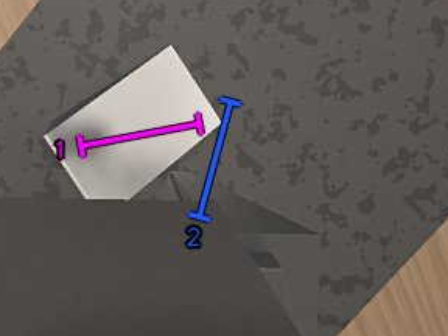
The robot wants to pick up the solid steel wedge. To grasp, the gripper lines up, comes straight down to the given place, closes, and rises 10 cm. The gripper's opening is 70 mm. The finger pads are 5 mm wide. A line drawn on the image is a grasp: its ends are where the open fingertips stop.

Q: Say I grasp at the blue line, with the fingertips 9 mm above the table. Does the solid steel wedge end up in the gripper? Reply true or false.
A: false
